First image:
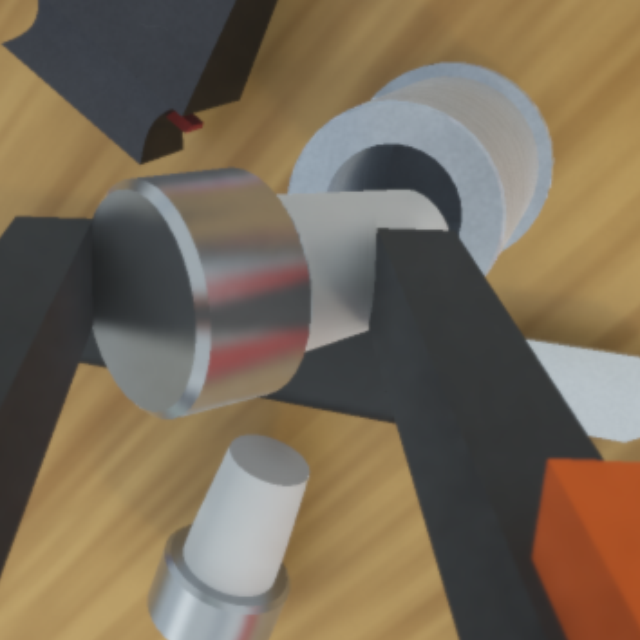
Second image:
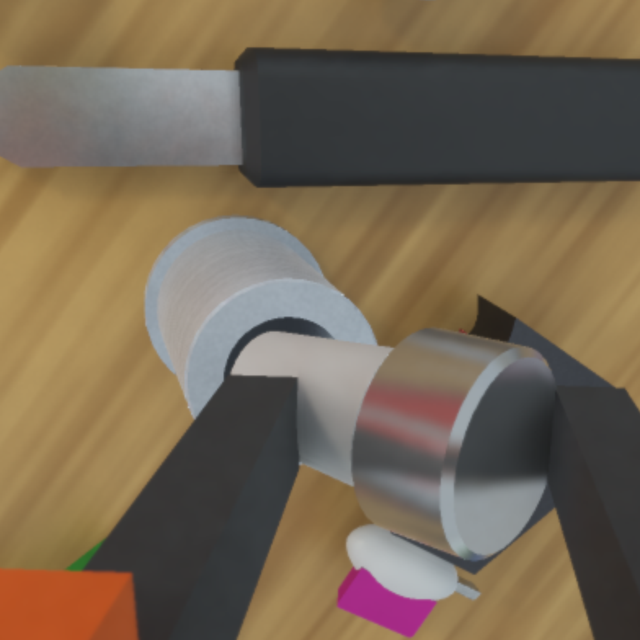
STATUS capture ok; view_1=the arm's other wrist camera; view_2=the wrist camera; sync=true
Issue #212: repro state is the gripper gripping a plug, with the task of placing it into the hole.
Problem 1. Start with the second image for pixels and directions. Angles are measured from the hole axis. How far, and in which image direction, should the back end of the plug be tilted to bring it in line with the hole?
33.7° to the left
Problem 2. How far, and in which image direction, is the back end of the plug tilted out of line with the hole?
33.7° to the right
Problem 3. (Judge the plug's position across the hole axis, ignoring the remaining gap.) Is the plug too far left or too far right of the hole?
left
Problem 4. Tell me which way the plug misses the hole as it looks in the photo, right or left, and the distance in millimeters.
Left, 4.3 millimeters
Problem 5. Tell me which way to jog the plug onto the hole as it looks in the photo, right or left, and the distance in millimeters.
Right, 4.3 millimeters
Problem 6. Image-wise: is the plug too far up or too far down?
Too far up
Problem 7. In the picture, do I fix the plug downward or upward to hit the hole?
Fix it downward in the picture.
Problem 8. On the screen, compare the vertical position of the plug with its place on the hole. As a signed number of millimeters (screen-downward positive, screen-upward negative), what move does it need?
+2.4 mm
